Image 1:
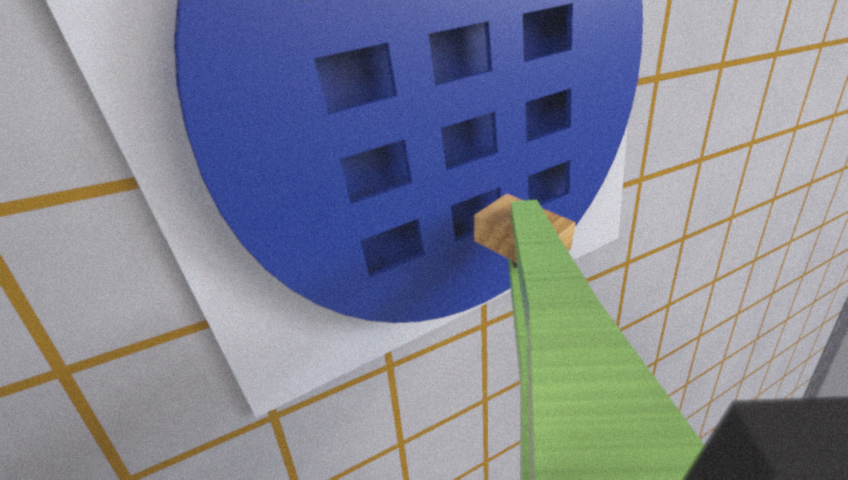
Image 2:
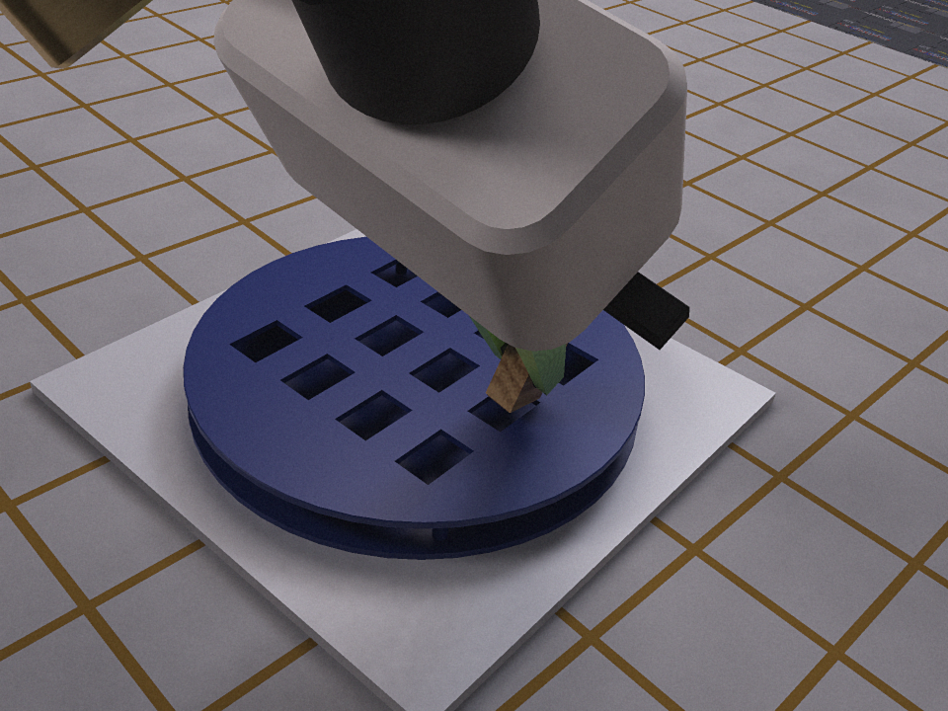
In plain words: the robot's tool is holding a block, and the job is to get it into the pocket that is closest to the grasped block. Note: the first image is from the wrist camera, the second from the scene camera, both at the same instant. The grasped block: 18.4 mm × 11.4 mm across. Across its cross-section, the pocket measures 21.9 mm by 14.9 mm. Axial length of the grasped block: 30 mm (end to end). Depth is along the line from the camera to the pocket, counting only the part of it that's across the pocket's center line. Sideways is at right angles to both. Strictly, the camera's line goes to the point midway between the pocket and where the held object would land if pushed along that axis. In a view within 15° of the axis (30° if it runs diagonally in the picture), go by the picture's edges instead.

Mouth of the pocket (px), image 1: (477, 214)
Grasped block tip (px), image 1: (488, 216)
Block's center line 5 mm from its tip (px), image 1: (499, 221)
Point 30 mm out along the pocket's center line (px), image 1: (532, 244)
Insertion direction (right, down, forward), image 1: [-0.48, -0.37, 0.79]
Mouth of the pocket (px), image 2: (504, 406)
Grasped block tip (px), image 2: (512, 397)
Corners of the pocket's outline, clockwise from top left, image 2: (467, 410), (508, 382), (540, 402), (500, 432)
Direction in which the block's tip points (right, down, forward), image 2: [-0.35, 0.79, 0.51]
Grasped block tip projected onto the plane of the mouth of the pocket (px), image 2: (511, 404)
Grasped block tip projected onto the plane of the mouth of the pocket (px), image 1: (484, 213)
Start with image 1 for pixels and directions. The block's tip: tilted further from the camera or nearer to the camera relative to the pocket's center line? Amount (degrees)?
17 degrees nearer
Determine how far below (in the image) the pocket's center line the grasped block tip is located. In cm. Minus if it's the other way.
-0.1
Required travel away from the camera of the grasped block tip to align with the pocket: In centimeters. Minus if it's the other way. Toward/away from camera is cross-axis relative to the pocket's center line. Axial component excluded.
-0.3
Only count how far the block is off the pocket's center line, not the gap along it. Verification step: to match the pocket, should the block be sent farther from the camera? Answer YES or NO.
NO
